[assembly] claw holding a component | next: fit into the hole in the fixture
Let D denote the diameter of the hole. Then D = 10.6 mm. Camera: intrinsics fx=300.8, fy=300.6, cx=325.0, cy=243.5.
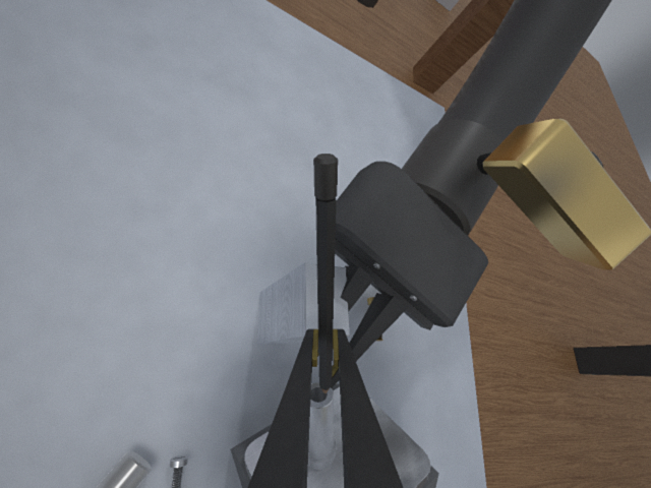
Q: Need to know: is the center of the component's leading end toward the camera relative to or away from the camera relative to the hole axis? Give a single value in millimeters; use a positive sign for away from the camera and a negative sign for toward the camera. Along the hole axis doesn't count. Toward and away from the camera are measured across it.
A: -3

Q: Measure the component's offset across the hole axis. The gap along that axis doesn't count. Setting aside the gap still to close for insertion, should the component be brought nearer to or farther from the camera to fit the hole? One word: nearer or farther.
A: farther
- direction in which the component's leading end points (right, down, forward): [0.00, 0.81, 0.58]
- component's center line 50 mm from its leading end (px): [325, 339]

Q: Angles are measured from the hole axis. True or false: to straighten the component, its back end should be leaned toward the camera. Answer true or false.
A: false

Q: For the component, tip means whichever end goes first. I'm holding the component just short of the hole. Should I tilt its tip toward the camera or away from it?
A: Toward the camera.
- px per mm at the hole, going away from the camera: 1.4
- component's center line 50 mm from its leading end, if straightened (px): [325, 322]
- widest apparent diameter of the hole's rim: 18 px
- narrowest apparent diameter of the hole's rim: 15 px
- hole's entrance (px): [318, 394]
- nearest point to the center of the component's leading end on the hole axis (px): [318, 389]
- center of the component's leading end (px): [325, 393]
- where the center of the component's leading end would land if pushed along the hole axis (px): [325, 399]
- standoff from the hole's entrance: 4 mm
